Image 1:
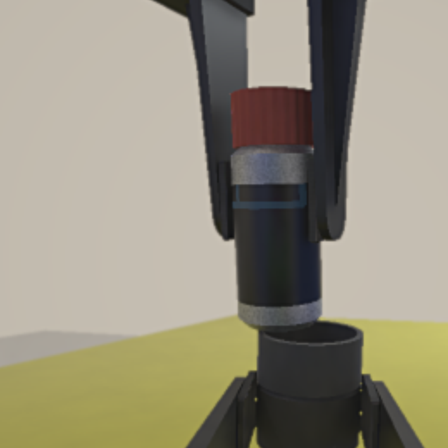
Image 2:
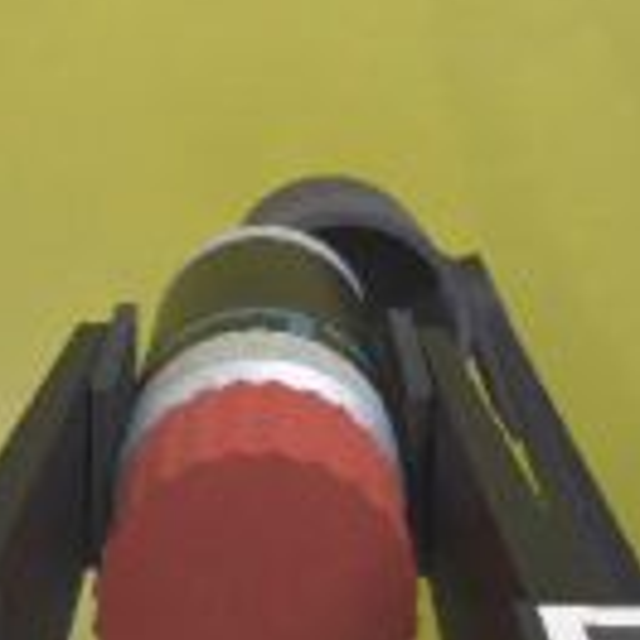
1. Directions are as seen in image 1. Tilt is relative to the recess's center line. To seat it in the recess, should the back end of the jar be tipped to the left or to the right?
right
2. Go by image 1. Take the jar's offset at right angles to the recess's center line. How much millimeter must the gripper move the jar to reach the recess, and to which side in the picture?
7 mm to the right
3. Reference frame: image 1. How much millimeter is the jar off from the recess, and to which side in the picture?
7 mm to the left
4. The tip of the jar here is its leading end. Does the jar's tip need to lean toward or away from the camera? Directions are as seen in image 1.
It needs to lean toward the camera.
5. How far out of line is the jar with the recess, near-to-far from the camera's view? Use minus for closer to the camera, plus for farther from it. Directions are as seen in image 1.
+5 mm
